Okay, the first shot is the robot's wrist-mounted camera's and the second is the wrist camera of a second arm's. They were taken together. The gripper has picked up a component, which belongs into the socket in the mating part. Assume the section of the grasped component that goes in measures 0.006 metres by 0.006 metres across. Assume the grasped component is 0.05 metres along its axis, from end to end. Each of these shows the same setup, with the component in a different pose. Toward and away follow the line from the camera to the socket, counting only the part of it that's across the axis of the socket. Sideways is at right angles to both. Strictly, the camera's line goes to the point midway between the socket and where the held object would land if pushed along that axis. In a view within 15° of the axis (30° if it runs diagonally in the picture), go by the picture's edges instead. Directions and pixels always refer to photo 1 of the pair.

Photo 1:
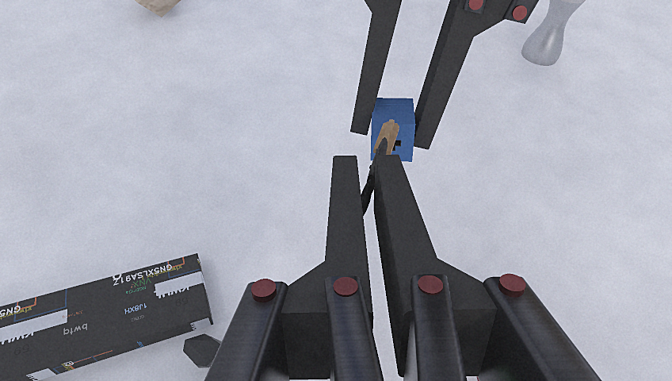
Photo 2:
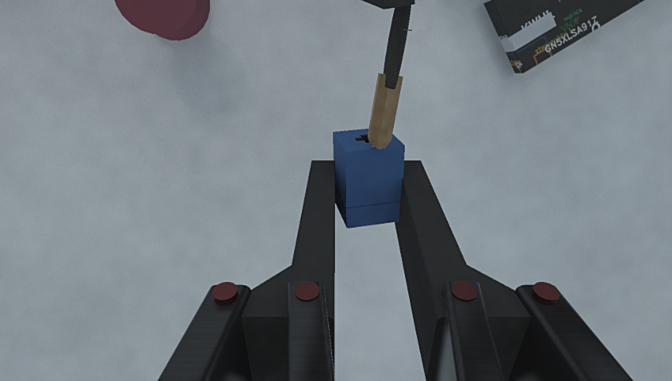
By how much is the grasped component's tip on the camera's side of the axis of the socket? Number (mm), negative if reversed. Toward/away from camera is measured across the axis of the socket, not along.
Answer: 8.6
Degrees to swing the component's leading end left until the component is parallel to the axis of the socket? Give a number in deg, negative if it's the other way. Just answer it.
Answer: 10.8
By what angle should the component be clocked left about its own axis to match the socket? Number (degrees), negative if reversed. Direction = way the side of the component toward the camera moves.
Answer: 3.9
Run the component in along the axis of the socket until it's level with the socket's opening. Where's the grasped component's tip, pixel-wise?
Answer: (392, 123)

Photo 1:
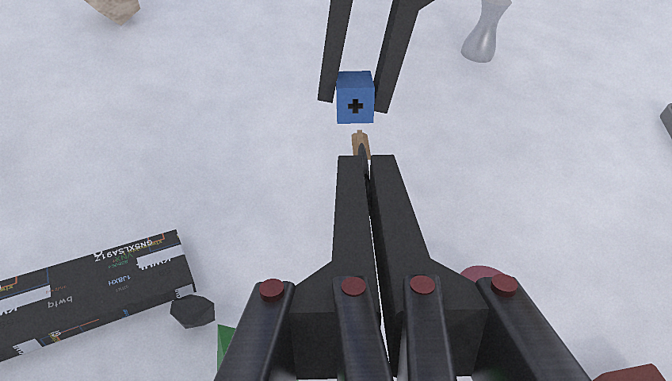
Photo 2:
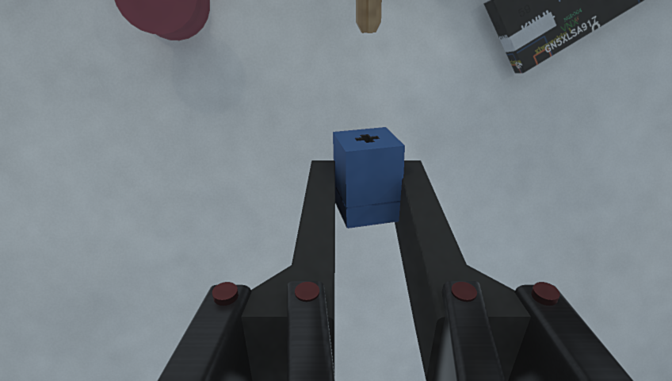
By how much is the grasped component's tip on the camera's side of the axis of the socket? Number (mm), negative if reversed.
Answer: 0.0
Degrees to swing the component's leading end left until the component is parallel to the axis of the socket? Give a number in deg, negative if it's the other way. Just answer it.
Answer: 0.0
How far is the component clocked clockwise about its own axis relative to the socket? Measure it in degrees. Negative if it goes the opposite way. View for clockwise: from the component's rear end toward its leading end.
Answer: 0.0
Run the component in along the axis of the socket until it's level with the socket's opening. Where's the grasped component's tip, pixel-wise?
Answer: (355, 106)

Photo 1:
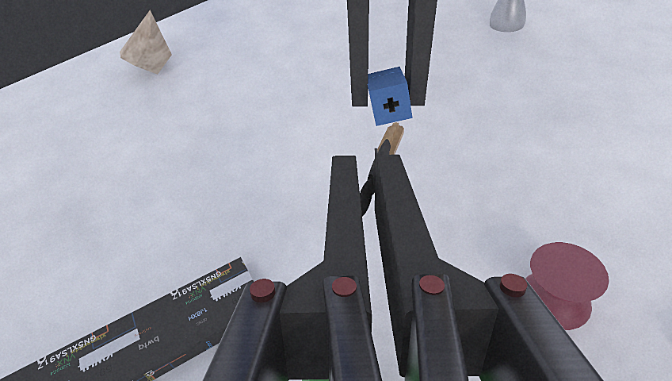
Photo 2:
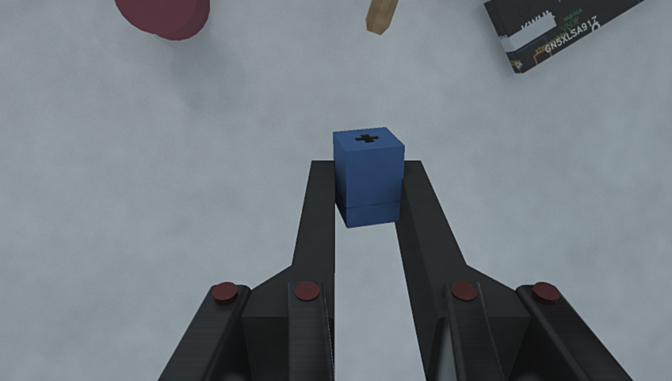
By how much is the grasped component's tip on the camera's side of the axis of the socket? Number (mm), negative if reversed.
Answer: 2.7
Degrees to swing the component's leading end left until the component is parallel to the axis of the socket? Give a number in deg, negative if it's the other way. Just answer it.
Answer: 20.9
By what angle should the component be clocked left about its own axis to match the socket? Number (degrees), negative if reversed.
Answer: 8.6
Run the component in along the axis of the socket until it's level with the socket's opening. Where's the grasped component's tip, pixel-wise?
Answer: (388, 99)

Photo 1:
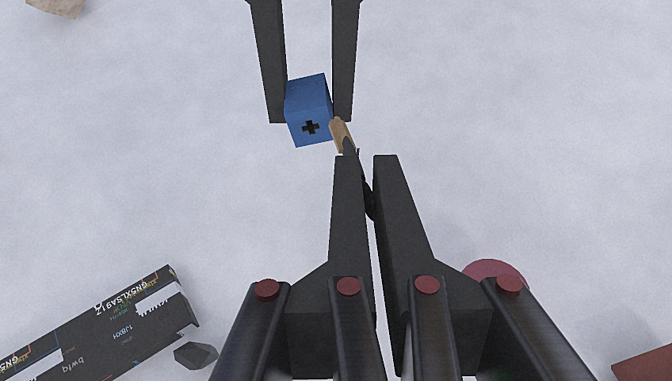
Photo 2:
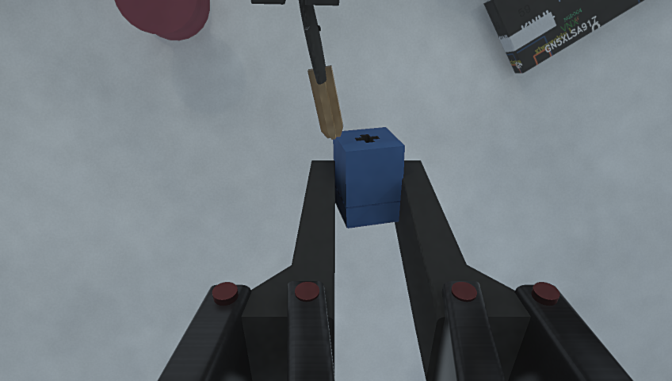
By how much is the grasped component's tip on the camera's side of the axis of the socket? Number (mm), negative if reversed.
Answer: 4.3
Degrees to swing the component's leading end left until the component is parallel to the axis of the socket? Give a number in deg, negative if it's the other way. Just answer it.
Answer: -9.9
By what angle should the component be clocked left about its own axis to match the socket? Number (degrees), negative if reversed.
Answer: 16.3
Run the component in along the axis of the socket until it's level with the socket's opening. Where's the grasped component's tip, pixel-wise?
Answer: (334, 116)

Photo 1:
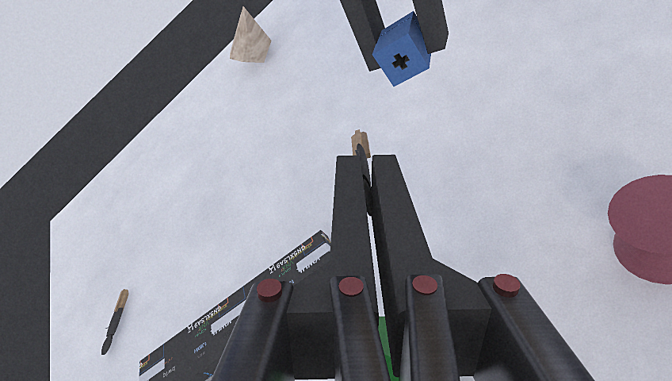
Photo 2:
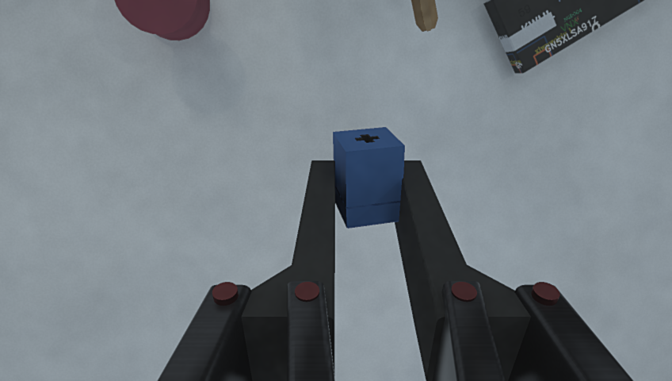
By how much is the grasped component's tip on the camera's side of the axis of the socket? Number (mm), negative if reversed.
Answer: -19.3
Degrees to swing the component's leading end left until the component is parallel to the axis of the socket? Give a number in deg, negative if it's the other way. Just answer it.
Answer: -11.0
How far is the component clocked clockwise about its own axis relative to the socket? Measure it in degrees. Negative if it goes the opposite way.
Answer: 17.5
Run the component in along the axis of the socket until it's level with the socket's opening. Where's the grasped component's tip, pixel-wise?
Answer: (370, 97)

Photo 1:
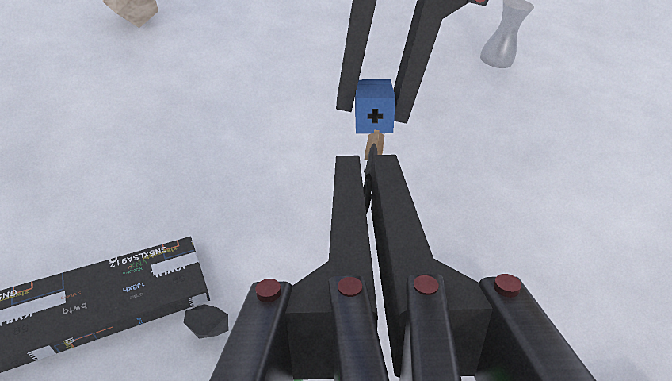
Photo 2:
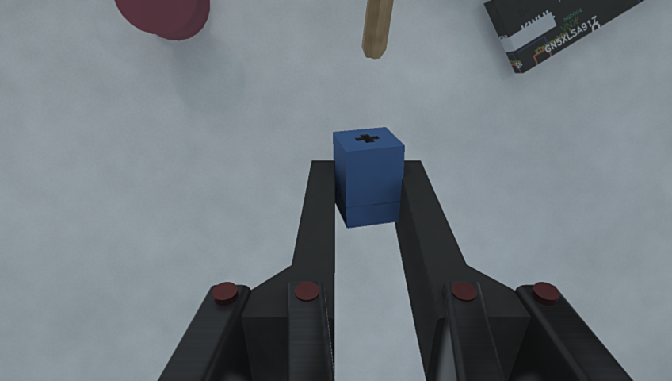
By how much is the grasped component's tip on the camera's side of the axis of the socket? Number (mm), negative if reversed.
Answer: 2.0
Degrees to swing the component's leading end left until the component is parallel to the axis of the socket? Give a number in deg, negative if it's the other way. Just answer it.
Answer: 7.4
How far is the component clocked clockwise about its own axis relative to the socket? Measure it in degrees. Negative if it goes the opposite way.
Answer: 0.0
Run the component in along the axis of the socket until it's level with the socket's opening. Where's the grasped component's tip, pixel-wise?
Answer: (373, 111)
